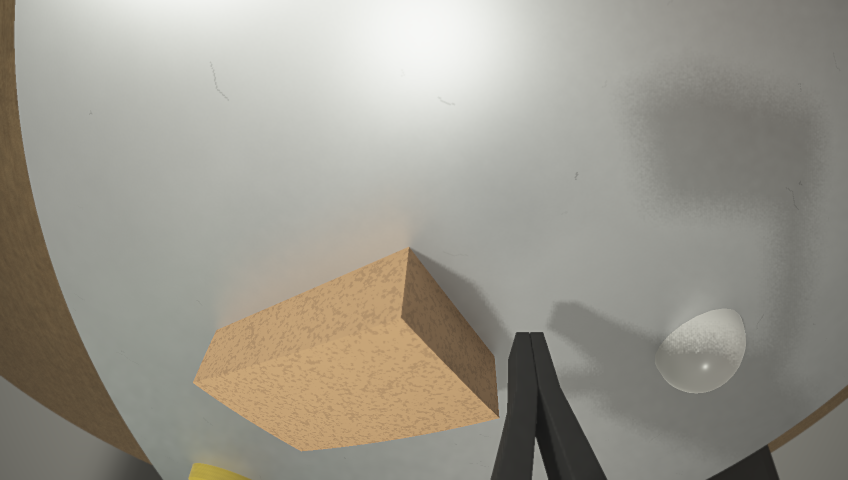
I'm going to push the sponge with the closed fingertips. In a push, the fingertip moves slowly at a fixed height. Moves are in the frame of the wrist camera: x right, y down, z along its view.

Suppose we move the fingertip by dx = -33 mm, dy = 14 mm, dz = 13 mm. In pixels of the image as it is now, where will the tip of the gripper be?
(418, 378)

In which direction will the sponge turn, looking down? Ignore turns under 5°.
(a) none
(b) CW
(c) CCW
a

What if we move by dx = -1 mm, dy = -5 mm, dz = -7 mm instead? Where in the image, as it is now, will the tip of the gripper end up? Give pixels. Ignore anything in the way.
(529, 335)

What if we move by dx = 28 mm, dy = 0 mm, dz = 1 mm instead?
(605, 340)

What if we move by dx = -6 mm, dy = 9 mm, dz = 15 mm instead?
(496, 360)

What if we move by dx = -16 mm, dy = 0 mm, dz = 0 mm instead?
(473, 348)

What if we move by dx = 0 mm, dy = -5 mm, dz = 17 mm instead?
(513, 318)
